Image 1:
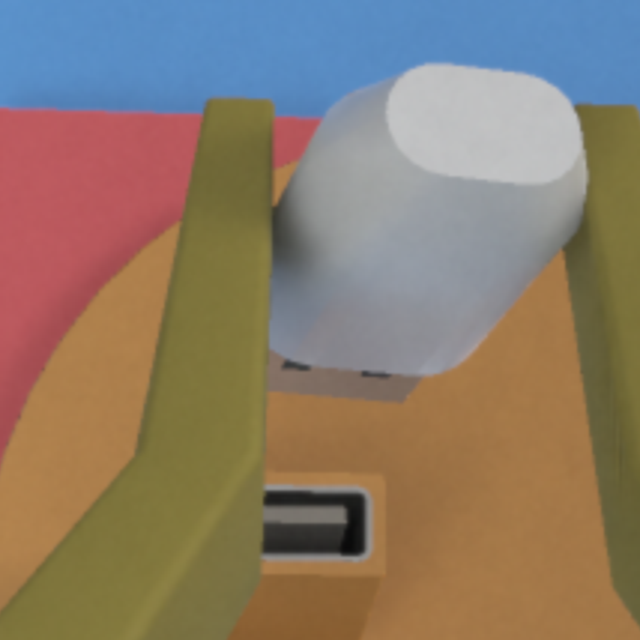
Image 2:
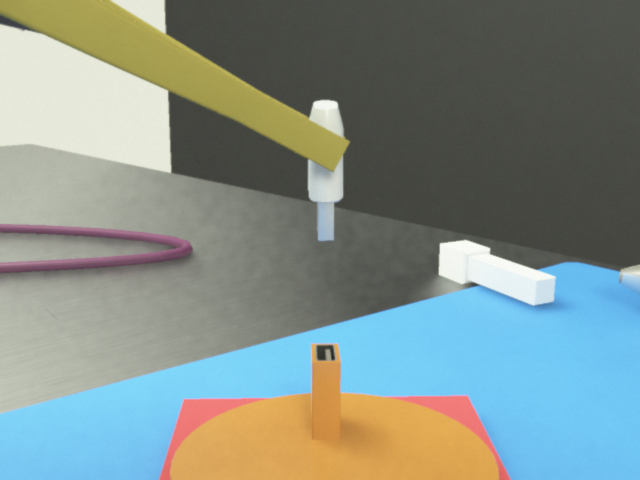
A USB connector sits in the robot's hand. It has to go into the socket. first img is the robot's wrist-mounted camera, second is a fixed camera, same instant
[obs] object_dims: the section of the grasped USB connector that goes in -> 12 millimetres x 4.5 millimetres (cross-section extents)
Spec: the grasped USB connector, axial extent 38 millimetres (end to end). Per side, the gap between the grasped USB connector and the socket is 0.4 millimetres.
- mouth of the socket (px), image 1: (288, 522)
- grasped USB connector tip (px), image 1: (317, 364)
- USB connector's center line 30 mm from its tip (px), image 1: (441, 185)
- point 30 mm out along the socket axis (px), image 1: (313, 398)
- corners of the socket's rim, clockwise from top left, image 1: (211, 489), (366, 492), (366, 556), (209, 553)
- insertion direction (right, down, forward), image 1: [-0.08, 0.50, 0.86]
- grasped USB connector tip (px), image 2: (325, 233)
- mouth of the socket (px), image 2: (325, 352)
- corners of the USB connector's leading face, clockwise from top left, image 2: (317, 225), (332, 225), (333, 240), (318, 241)
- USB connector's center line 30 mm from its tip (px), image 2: (325, 133)
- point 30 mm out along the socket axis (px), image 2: (325, 257)
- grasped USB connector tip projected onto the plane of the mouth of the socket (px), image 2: (324, 352)
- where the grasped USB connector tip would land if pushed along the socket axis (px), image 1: (286, 524)
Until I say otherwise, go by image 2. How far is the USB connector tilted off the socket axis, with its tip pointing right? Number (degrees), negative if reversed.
0
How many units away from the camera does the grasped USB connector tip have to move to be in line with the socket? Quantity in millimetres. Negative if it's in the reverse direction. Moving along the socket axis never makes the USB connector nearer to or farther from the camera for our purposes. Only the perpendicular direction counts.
-0.2
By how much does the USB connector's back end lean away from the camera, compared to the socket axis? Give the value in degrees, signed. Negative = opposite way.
-9
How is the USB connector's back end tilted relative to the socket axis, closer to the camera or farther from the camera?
closer
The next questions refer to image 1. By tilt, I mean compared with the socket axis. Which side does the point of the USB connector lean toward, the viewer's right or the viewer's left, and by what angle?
The viewer's left, 9°
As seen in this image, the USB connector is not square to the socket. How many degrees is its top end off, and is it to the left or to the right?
9 degrees, to the right
